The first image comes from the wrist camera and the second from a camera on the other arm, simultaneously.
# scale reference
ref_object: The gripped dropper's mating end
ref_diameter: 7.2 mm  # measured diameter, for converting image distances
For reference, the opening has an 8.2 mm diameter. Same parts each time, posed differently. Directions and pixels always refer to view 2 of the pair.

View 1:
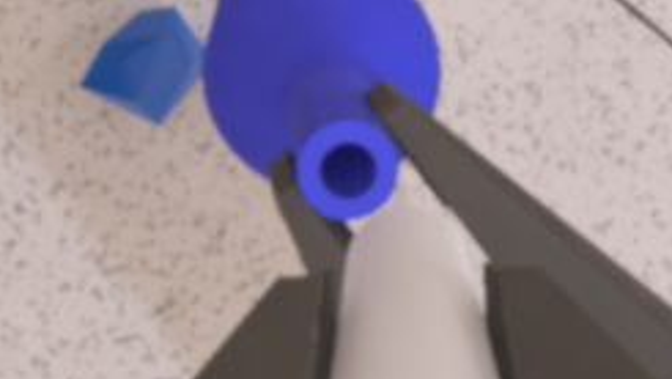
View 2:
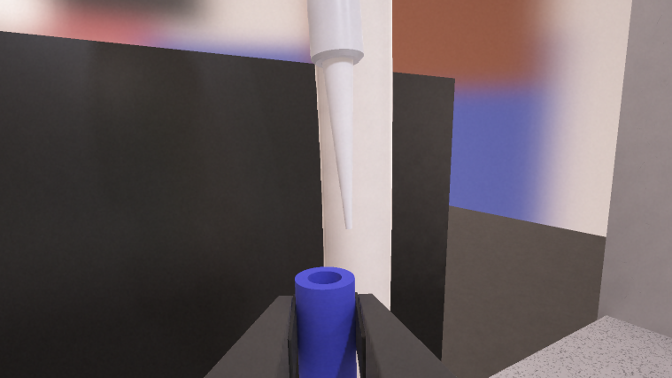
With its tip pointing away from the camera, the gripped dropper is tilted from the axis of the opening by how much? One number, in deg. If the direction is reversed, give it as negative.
-7
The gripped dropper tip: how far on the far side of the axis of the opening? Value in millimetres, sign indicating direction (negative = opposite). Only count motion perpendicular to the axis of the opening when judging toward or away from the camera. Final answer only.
-2.5
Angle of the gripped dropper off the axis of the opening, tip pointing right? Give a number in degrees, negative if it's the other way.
2
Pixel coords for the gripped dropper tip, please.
(349, 228)
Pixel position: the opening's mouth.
(324, 277)
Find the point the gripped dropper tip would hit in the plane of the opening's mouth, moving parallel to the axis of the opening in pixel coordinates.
(350, 280)
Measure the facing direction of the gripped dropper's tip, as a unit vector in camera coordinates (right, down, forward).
[0.07, 1.00, 0.02]

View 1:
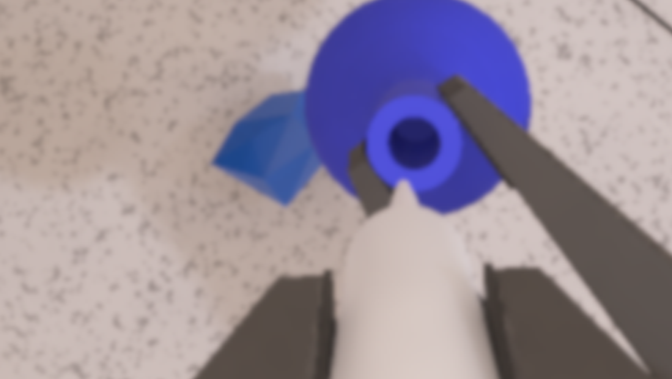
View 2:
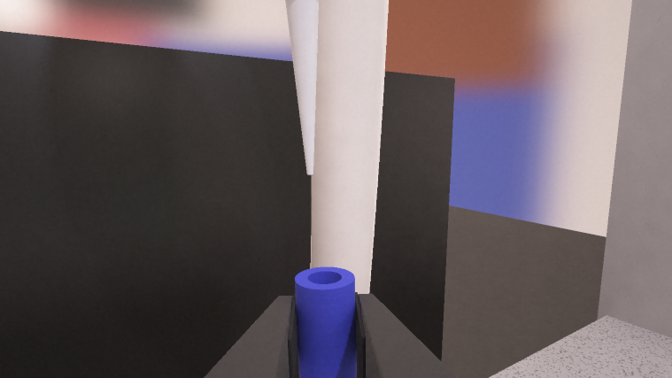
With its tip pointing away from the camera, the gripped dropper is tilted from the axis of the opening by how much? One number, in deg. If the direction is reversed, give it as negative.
3
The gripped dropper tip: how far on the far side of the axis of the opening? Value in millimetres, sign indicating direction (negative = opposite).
-1.4
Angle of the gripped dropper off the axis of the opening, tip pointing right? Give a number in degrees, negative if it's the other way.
0
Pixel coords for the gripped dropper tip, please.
(310, 174)
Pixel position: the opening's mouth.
(324, 277)
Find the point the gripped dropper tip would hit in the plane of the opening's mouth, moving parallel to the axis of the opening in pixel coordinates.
(314, 279)
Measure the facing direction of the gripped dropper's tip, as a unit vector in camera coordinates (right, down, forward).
[0.04, 0.98, 0.21]

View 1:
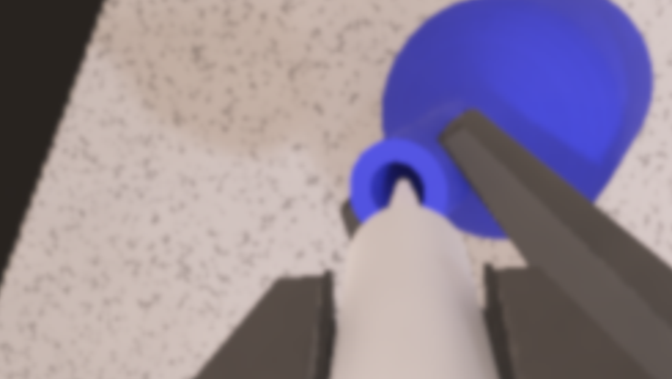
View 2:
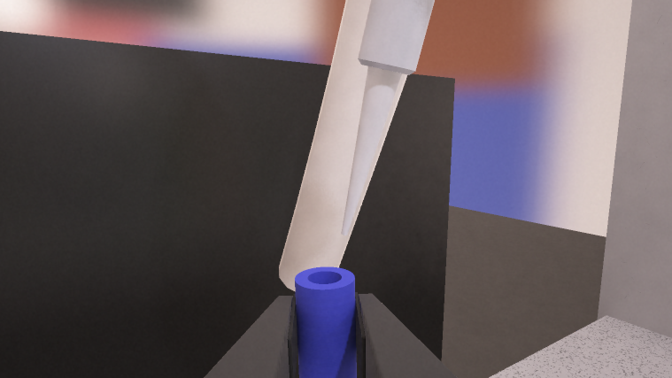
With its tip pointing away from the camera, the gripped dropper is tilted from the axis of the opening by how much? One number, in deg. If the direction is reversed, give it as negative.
10
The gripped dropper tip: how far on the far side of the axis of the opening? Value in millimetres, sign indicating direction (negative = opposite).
0.2
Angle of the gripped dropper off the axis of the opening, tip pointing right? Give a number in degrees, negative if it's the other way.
-14
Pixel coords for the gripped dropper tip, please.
(344, 234)
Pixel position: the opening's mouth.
(324, 277)
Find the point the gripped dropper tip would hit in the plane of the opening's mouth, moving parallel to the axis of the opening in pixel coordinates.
(345, 276)
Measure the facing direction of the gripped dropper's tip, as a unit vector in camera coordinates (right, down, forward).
[-0.20, 0.93, 0.31]

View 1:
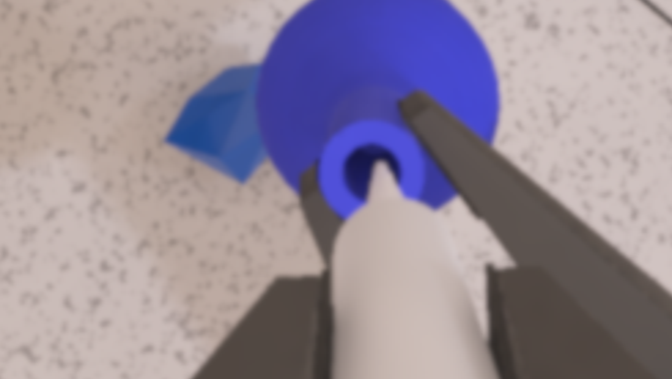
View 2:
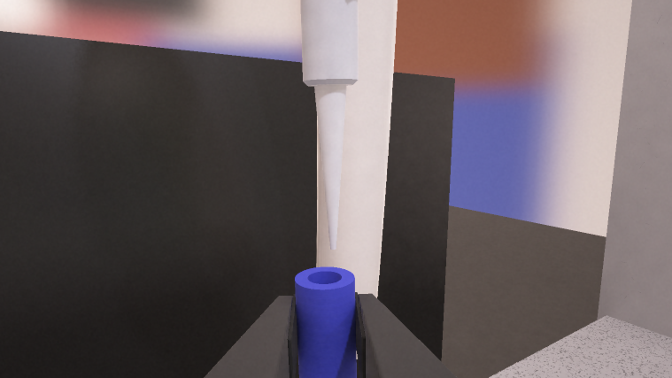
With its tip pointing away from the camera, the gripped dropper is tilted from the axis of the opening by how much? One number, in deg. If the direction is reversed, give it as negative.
3
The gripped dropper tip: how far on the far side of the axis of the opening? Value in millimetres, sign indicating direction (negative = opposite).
0.9
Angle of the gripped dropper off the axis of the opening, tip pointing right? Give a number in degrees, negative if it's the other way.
-1
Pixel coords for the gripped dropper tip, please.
(333, 248)
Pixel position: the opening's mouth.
(324, 277)
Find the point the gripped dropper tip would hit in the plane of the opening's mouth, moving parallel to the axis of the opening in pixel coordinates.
(333, 275)
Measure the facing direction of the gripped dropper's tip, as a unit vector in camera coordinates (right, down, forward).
[0.02, 0.98, 0.21]
